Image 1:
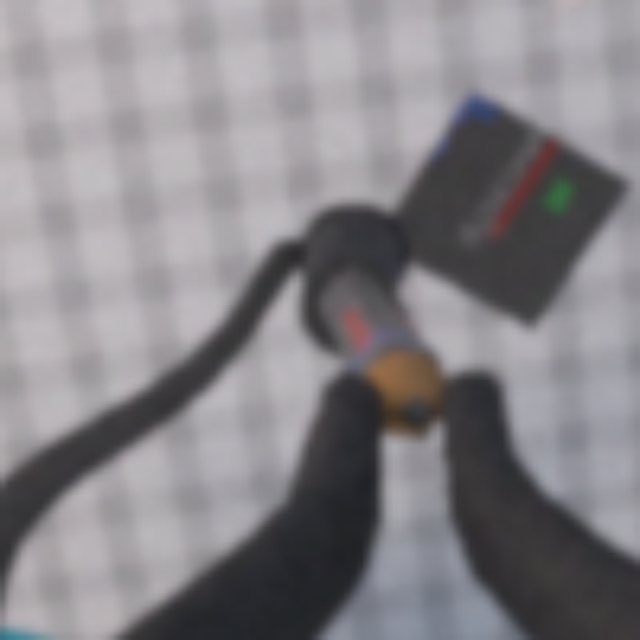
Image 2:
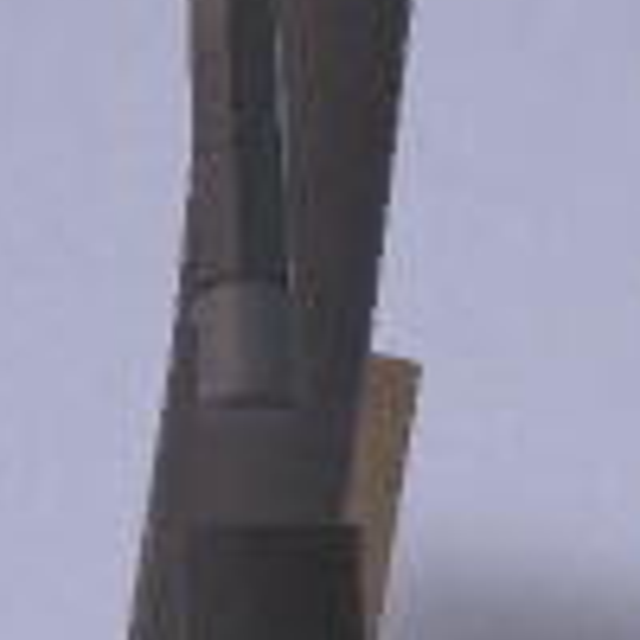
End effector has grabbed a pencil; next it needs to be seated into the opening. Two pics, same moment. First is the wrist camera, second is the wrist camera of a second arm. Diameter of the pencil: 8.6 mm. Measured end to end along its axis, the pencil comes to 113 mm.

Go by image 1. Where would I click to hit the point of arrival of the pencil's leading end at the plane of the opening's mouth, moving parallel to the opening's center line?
[352, 287]
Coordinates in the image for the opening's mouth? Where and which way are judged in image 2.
[270, 525]
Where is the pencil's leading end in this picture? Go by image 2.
[253, 418]
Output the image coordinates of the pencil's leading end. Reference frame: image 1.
[351, 304]
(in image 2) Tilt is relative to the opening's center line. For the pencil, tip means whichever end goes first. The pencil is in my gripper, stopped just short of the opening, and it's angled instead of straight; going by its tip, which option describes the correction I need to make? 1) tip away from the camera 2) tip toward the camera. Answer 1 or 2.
1
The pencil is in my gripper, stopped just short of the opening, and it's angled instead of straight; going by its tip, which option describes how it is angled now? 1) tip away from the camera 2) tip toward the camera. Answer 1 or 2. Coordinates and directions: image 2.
2
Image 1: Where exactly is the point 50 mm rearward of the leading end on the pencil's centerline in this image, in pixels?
[372, 340]
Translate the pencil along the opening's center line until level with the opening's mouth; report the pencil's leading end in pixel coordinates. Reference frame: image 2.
[255, 526]
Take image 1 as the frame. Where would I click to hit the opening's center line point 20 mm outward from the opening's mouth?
[345, 348]
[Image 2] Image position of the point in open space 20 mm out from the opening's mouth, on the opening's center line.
[266, 280]
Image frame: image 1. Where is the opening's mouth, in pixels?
[349, 308]
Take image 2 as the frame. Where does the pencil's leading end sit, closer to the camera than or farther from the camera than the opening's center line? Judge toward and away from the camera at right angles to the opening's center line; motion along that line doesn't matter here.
Farther
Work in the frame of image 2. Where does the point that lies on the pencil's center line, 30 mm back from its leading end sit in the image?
[237, 87]
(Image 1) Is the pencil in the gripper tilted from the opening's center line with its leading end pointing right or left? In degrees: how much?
Left, 4 degrees
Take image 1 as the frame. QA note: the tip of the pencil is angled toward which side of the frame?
Left
